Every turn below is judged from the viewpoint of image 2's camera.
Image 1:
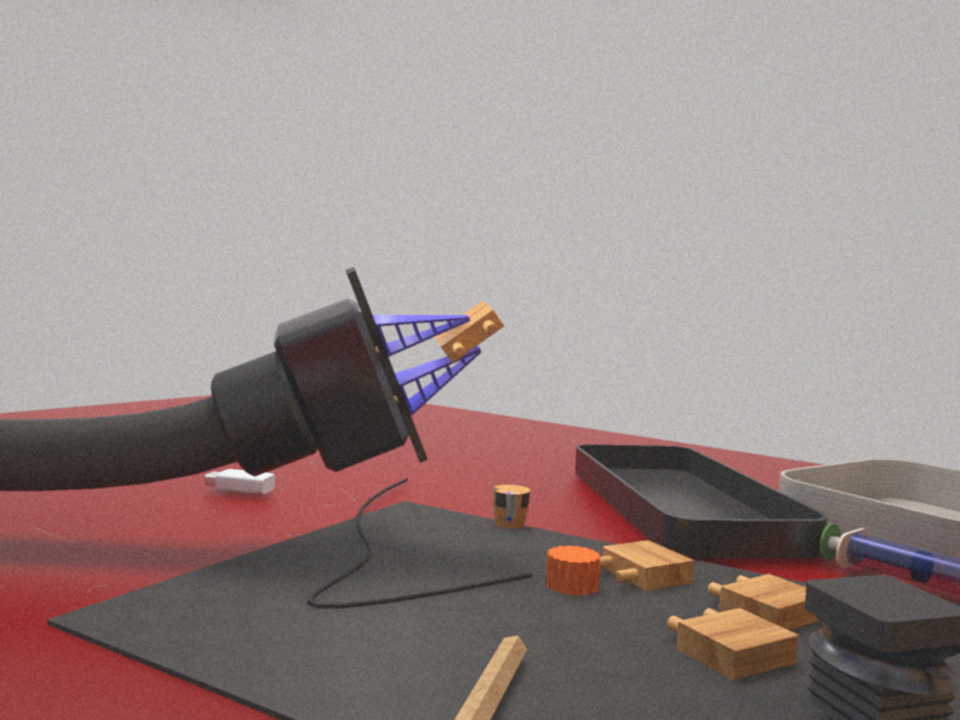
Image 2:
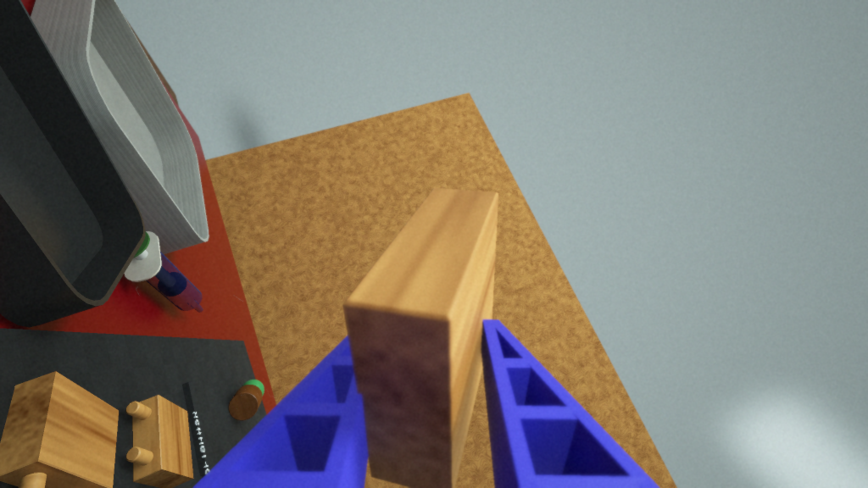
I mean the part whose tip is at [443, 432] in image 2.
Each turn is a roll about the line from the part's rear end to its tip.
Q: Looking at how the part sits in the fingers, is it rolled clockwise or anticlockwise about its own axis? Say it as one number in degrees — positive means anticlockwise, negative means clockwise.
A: -15.3
